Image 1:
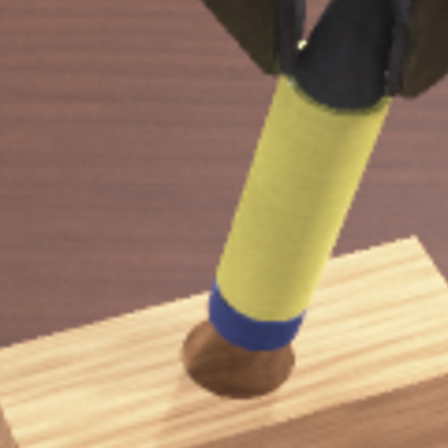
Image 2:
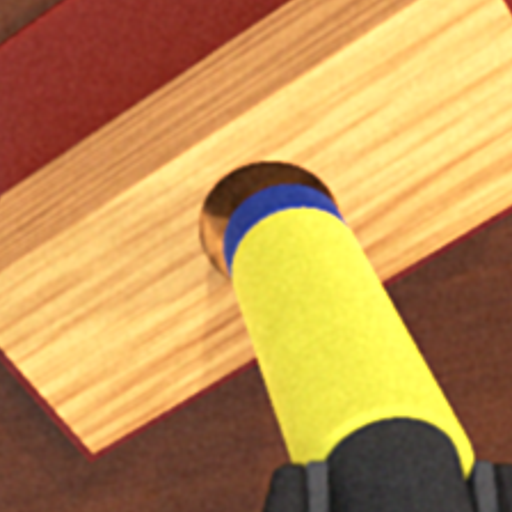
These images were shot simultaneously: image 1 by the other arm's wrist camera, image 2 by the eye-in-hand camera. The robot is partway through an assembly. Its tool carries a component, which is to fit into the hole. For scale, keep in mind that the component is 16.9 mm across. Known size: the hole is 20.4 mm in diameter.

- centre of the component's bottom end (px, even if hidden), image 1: (252, 317)
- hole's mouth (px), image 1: (237, 355)
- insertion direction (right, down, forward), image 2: [0.00, -0.43, 0.90]
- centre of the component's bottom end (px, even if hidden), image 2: (283, 239)
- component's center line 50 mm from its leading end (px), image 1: (330, 102)
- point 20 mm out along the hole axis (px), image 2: (274, 292)
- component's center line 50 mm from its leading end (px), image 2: (376, 448)
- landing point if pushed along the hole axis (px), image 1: (248, 349)
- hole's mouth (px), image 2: (269, 227)
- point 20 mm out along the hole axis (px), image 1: (248, 276)
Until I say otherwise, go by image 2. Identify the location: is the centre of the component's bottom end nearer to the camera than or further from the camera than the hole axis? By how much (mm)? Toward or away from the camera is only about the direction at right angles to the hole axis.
nearer, 1.9 mm
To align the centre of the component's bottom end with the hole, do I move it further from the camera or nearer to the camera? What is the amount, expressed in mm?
further, 1.9 mm
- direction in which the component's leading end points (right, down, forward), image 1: [-0.14, 0.50, 0.85]
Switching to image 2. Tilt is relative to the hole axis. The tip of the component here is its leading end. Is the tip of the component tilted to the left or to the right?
The tip is tilted to the left.
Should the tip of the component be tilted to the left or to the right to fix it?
The tip should be tilted to the right.
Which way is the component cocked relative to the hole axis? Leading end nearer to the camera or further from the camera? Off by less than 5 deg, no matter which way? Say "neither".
neither
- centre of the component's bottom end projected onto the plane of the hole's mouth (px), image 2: (280, 214)
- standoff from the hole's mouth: 8.3 mm
